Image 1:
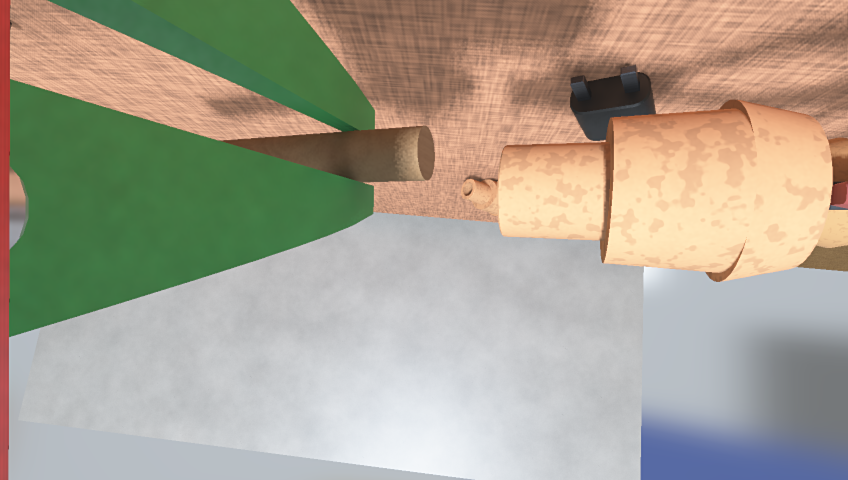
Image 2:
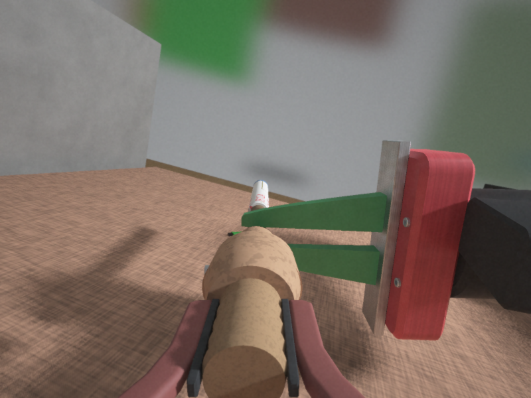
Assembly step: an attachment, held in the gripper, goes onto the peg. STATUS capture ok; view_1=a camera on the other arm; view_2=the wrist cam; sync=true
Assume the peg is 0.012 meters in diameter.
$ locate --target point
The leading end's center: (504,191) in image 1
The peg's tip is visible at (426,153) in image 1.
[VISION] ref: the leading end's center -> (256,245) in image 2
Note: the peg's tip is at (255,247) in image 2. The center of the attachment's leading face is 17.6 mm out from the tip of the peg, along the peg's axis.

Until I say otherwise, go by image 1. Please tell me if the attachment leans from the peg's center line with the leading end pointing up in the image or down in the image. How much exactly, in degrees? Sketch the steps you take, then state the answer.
Leading end at (504,191)
50 mm back along its center line: (803,193)
If it were straight, that would be at (803,186)
The difference has a component of 7.3 px down in the image
At about 6.0 px/mm, that's 7.3 / 6.0 = 1.2 mm
Its rear end leans asin(1.2 / 50) = 1° that way, so its leading end points up in the image
So: 1 deg up
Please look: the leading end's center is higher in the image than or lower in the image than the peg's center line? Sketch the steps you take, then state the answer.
Leading end at (504,191), peg at (426,153)
Gap along the axis ≈ 17.6 mm
Pushed straight on, it lands at (424,192)
Its miss has a component of 39.3 px down in the image
Scale that way ≈ 4.57 px/mm
Offset = 39.3 / 4.57 = 8.6 mm
So: lower
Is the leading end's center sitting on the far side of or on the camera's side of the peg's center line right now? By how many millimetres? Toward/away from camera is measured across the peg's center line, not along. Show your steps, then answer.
Image 1: leading end at (504,191), peg at (426,153)
Image 2: leading end at (256,245), peg at (255,247)
Let g be the gap along the axis, d the offset away from image 1's camera, and s the offset downward in image 1
s ≈ 8.6 mm
In image 1 it looks 15.8 mm out along the axis: 0.95 g + 0.32 d - 0.02 s = 15.8
In image 2 it looks 0.3 mm across the axis (right is positive): -0.98 d - 0.22 s = 0.3
Solving: g = 17.6 mm, d = -2.2 mm
So: 2.2 mm to the camera's side
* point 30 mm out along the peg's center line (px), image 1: (569,146)
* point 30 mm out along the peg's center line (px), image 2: (252,276)
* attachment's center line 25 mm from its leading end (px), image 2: (253,270)
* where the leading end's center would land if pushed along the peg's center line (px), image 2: (257,232)
